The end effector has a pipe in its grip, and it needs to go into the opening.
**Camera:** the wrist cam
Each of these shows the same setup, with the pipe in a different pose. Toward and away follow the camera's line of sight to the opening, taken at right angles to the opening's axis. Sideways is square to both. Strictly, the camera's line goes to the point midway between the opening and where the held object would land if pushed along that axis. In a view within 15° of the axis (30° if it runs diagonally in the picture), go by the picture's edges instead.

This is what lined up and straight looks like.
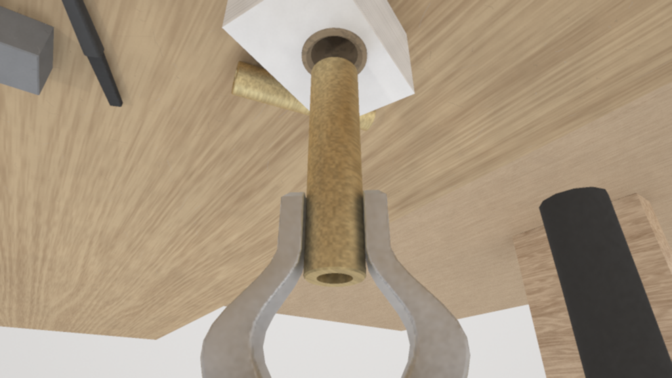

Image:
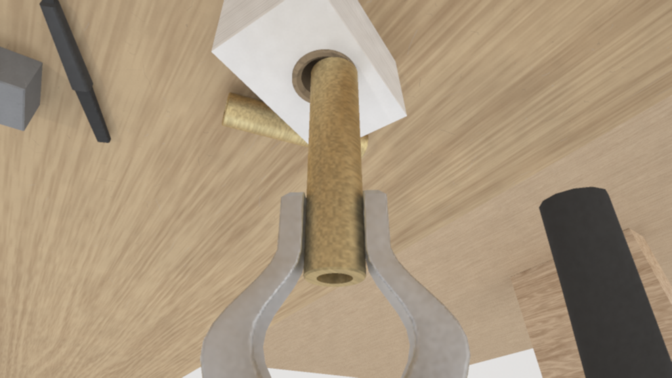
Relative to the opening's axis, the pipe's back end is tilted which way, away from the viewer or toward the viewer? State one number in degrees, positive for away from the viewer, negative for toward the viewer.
7
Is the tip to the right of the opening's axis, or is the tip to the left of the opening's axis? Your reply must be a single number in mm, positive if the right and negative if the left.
3.6
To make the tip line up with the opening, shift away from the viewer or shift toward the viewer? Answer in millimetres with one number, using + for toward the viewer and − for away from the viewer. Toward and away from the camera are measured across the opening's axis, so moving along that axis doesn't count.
-3.3
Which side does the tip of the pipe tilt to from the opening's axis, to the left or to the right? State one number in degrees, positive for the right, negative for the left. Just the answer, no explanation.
2
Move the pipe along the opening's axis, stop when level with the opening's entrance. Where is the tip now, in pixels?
(334,73)

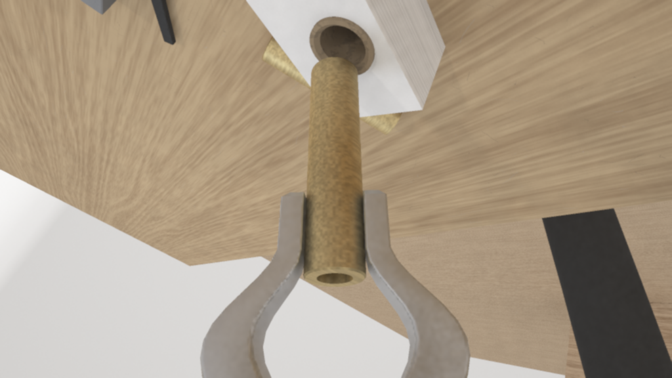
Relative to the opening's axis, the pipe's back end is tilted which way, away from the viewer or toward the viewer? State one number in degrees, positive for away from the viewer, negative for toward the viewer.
-9
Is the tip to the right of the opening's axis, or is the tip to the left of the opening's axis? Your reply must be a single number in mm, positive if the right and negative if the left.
2.2
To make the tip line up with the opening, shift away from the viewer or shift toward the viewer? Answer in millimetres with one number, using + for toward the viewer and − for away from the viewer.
5.0
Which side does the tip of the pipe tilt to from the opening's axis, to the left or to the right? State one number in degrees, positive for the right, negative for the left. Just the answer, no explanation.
-19
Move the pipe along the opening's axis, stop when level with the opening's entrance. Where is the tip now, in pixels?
(341,61)

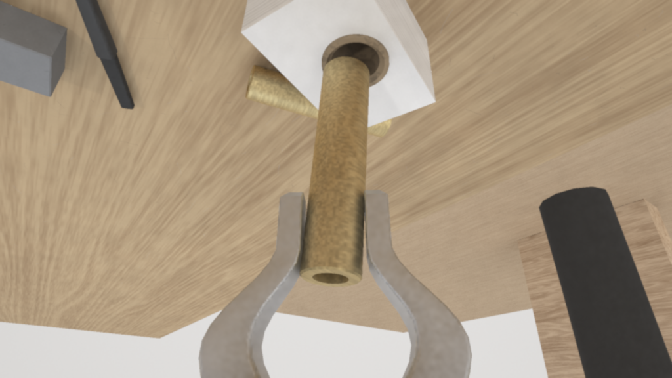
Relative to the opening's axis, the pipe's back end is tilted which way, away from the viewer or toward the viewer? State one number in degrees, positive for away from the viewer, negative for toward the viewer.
0
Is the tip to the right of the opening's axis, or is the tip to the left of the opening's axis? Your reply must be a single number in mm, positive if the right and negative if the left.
-3.3
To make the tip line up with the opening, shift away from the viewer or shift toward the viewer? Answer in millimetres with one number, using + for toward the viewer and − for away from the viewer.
1.7
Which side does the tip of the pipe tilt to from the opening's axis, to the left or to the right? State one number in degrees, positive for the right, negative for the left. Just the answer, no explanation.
3
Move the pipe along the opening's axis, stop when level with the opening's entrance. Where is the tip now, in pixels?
(346,69)

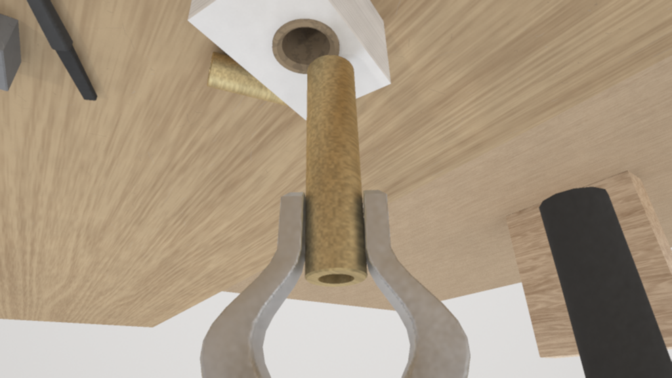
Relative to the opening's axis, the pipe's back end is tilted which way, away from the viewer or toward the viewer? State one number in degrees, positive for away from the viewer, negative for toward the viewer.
-1
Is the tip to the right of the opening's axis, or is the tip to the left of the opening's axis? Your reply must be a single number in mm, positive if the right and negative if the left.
8.9
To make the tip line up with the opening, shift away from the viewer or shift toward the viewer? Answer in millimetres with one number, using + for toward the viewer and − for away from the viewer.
2.4
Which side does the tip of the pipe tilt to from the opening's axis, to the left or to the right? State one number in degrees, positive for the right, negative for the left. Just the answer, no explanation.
0
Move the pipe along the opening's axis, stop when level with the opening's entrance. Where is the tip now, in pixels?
(330,55)

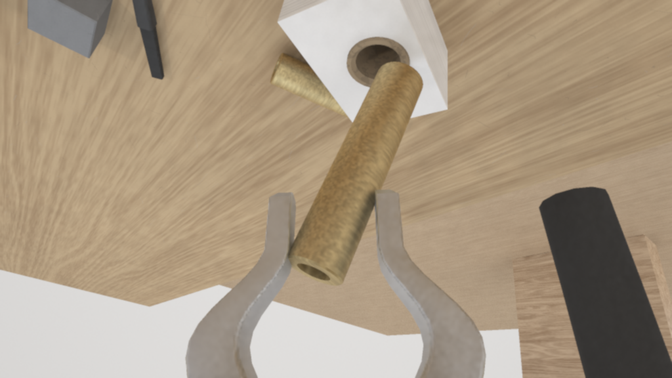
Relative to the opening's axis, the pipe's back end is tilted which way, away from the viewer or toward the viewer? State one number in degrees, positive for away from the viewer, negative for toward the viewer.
0
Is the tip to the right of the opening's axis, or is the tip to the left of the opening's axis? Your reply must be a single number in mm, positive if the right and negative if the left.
8.8
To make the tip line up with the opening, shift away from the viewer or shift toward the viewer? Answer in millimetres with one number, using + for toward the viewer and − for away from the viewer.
-6.7
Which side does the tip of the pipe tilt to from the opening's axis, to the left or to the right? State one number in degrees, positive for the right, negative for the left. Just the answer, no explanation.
15
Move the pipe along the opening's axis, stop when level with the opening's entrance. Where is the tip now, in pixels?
(401,53)

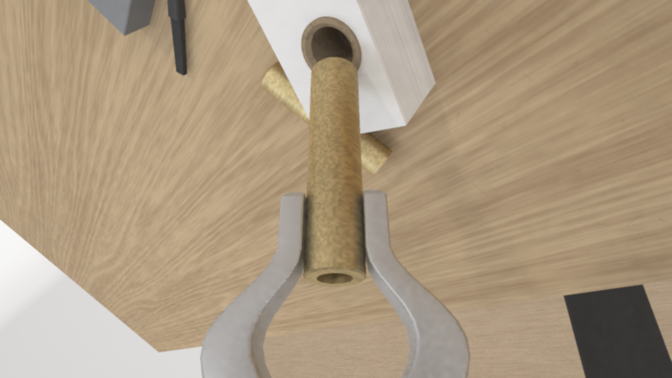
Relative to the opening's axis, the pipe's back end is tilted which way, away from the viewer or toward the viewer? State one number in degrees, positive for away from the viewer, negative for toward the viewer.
-8
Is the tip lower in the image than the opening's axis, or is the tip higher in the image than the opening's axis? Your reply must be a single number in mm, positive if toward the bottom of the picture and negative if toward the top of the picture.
7.4
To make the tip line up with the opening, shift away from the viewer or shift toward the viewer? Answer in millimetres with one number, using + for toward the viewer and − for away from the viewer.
0.0
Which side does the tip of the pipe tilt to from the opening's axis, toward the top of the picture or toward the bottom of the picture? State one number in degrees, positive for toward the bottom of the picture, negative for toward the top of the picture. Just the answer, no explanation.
-32
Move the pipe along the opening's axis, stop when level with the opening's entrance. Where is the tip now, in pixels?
(341,68)

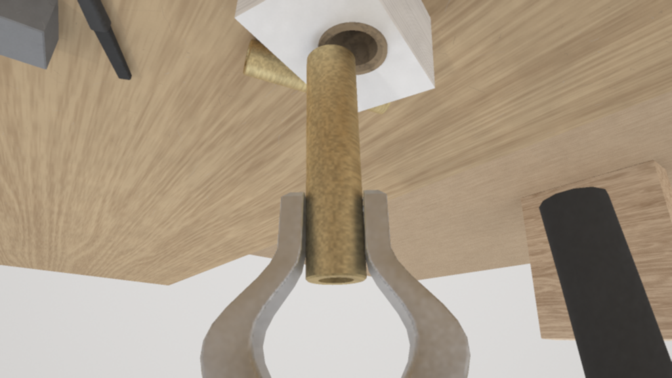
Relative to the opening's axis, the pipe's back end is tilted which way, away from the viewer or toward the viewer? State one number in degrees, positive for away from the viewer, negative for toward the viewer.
0
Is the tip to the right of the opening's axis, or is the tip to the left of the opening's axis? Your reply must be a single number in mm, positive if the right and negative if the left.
-7.5
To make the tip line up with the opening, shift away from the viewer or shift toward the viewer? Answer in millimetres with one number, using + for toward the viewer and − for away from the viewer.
0.2
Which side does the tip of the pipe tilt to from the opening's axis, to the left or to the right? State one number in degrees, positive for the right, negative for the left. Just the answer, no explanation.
-4
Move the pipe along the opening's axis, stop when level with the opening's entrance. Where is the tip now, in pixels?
(331,52)
